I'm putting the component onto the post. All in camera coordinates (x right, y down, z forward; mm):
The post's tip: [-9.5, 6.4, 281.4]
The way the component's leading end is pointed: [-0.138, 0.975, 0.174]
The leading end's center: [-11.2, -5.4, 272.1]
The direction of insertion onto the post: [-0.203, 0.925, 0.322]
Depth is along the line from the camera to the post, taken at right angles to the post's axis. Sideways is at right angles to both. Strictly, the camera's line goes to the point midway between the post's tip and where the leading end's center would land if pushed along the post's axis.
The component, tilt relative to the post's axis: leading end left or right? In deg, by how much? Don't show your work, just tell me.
right, 4°
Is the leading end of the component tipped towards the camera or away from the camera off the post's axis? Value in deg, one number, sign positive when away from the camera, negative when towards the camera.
-9
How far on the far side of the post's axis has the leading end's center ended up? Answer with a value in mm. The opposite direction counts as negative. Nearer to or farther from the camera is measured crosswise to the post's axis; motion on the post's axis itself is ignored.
-5.0
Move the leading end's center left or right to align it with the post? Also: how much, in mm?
right, 4.4 mm
